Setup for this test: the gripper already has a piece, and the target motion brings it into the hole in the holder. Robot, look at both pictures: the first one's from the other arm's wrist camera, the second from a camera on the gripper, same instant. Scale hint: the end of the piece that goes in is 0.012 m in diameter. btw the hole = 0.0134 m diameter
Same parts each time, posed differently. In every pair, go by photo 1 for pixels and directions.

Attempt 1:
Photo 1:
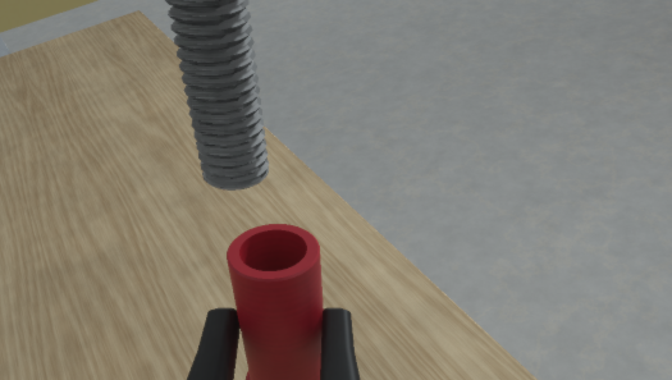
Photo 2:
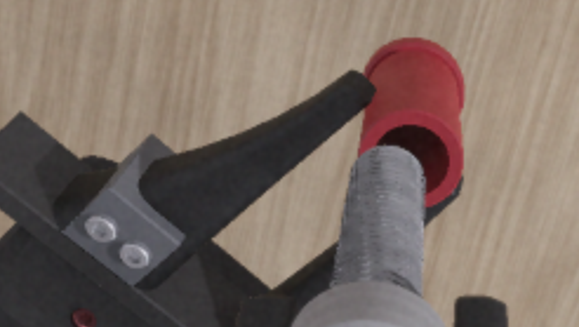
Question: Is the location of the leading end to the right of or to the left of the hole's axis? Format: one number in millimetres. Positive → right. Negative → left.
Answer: -4.7

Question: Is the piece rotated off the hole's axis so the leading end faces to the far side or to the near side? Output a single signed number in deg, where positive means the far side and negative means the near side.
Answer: 0
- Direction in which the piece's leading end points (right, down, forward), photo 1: [0.00, 0.72, 0.69]

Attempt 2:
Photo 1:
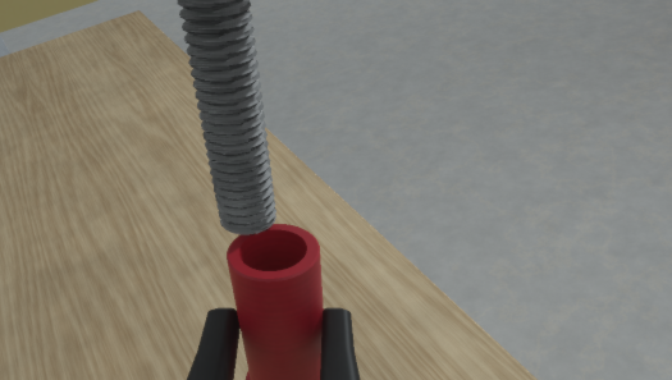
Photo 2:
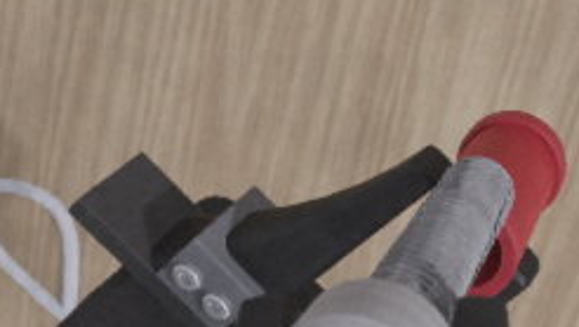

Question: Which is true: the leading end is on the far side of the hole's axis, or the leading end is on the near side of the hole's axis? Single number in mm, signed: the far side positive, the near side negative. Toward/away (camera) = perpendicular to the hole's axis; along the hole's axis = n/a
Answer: 10.8

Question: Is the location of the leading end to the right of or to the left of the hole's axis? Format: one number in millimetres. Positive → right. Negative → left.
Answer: -4.0

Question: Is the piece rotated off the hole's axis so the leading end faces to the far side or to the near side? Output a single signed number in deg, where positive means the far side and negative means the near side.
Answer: -1
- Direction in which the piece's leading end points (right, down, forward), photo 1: [0.01, 0.74, 0.67]

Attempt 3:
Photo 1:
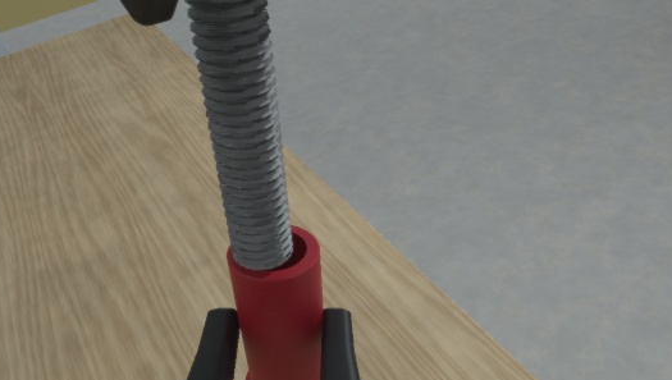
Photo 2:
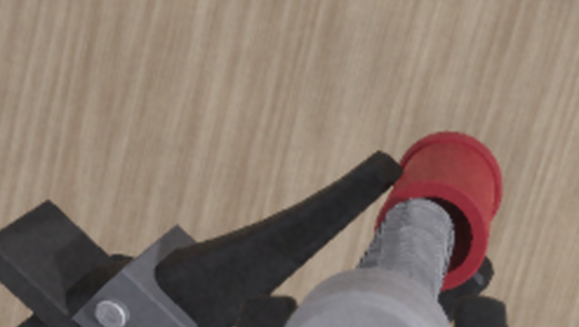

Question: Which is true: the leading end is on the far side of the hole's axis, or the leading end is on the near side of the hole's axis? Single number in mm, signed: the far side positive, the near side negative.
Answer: -0.7

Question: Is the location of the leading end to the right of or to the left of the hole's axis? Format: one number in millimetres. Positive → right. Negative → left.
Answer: -2.0

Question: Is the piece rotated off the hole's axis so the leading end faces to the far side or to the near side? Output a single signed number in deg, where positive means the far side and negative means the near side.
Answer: 0
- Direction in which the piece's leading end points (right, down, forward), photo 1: [0.00, 0.73, 0.69]

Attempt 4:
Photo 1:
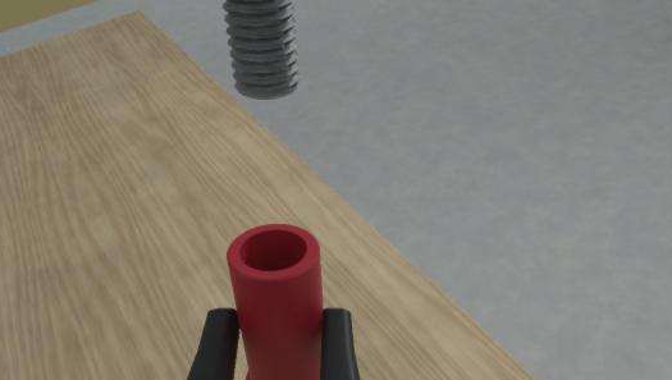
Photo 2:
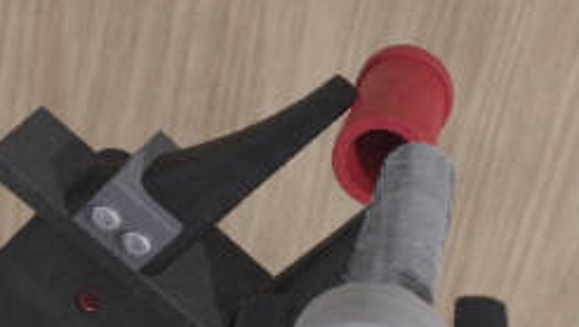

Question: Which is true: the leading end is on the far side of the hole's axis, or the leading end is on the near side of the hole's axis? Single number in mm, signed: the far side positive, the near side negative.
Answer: 12.6

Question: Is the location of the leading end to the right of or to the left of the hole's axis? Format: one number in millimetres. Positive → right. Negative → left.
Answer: 2.5

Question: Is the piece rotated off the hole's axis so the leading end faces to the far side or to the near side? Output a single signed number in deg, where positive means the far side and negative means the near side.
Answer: 1
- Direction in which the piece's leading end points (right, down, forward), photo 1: [0.00, 0.72, 0.69]
